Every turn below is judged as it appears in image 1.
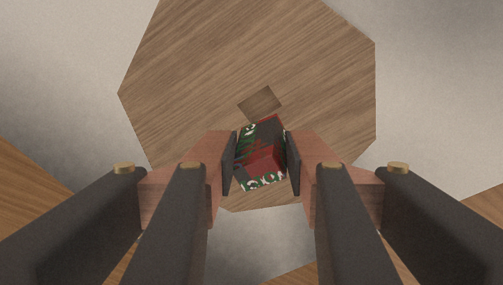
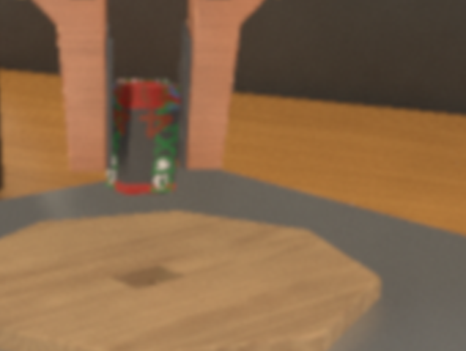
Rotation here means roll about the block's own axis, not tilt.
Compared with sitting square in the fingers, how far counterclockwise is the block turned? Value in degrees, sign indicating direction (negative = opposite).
27

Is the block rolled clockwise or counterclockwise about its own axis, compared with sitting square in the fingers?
counterclockwise
